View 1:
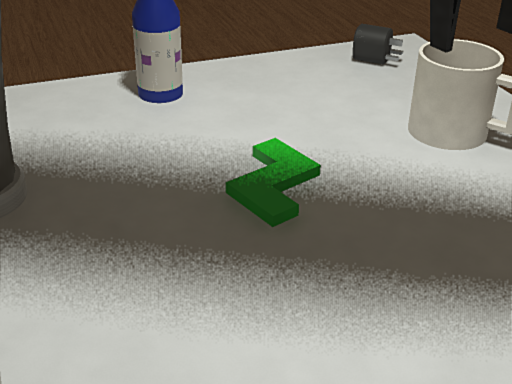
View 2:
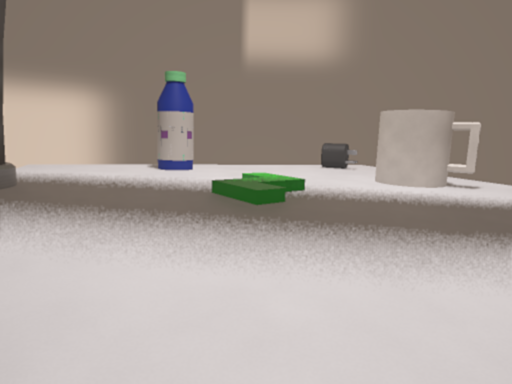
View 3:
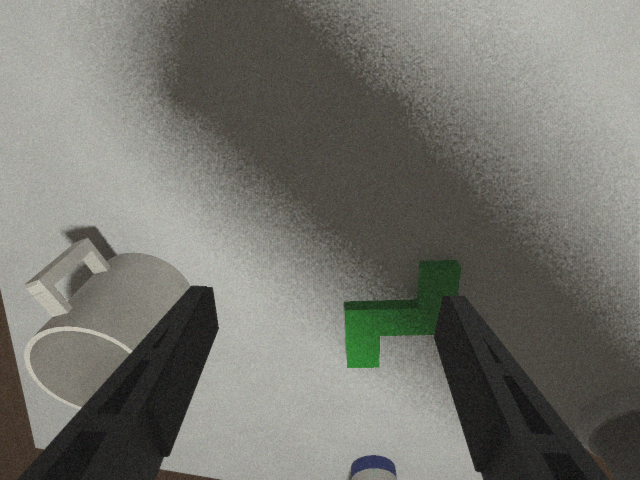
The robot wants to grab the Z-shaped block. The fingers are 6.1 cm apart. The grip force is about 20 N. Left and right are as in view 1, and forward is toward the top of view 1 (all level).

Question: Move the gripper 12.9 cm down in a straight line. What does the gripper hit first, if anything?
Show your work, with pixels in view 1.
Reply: Path of the gripper's tip: [474, 39] to [445, 192]
Height above the table: 18.0 cm to 5.1 cm
Nothing is in the way.
Answer: Nothing
